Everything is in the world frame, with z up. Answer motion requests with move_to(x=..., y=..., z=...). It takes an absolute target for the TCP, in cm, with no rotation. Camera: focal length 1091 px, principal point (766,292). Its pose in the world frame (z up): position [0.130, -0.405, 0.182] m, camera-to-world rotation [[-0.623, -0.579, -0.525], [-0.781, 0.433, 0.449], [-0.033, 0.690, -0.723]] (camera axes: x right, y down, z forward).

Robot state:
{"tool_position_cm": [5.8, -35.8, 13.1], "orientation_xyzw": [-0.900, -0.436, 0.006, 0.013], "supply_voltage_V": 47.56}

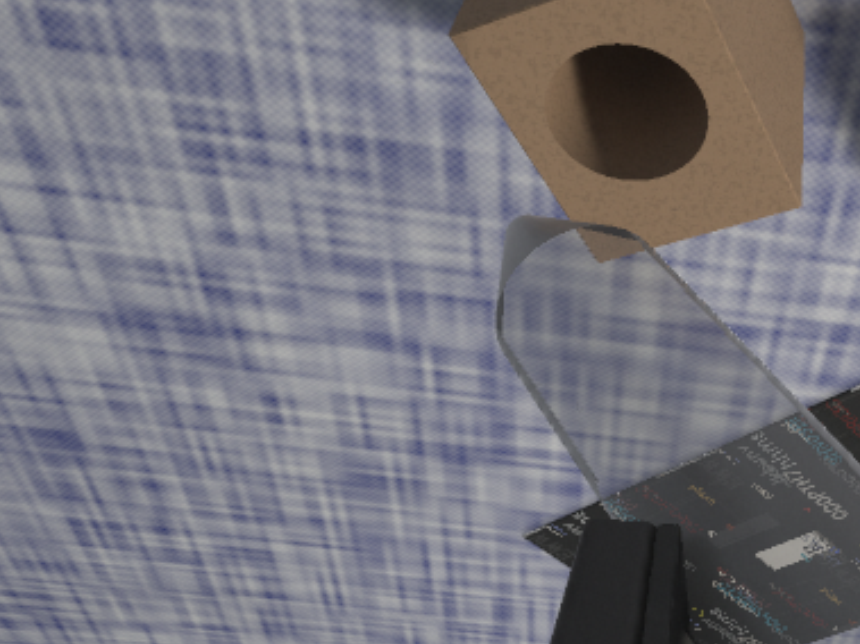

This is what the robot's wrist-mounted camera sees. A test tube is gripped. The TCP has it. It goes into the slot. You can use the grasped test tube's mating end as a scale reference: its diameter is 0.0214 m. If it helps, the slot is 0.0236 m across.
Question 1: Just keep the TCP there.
move_to(x=5.8, y=-35.8, z=13.1)

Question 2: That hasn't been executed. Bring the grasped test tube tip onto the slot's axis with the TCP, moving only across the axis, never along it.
move_to(x=5.3, y=-36.8, z=13.1)

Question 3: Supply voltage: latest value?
47.56 V
